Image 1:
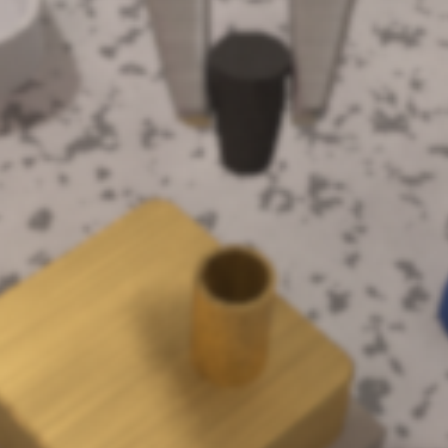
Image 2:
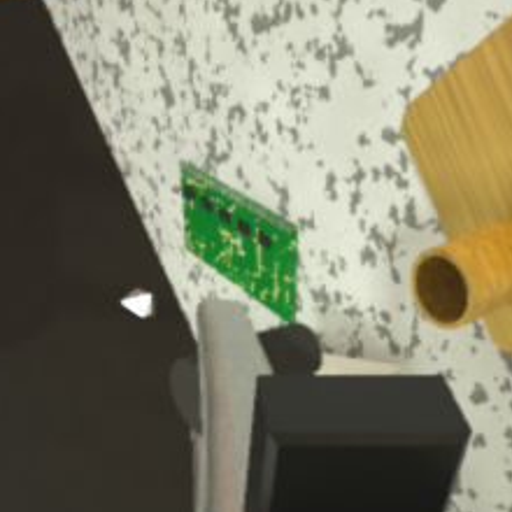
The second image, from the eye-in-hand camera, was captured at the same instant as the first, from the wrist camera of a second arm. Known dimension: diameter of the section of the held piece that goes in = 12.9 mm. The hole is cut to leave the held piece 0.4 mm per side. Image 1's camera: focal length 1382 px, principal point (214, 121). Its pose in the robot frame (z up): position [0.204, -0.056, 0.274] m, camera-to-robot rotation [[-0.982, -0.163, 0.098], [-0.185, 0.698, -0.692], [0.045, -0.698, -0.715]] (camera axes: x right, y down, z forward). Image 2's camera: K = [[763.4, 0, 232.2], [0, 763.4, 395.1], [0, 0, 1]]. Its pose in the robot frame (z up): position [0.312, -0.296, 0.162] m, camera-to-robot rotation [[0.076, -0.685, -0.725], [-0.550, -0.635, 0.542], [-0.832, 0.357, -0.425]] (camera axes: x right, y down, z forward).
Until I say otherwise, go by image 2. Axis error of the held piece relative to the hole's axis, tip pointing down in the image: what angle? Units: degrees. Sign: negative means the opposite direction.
-2.2
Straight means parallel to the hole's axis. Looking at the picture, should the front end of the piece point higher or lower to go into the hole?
lower
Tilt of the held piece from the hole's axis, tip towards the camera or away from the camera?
away
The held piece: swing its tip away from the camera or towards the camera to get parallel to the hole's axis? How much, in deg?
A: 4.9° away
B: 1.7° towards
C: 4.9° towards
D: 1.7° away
C
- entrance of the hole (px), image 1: (235, 276)
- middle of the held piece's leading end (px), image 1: (246, 159)
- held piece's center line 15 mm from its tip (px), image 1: (249, 94)
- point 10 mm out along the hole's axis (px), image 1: (238, 244)
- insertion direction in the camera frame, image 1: [-0.04, 0.70, 0.72]
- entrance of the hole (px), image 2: (440, 289)
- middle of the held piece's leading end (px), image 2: (303, 348)
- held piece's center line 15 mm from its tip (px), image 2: (237, 379)
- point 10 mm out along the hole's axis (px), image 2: (403, 305)
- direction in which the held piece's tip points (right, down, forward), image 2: [0.78, -0.38, 0.50]
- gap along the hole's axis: 34.0 mm
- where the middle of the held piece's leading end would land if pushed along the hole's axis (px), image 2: (441, 290)
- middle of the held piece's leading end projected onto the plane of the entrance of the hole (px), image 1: (236, 275)
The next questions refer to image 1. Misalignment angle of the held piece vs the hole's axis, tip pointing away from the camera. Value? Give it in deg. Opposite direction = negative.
-4.9
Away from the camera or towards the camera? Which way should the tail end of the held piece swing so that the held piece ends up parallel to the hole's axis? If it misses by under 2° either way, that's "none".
towards
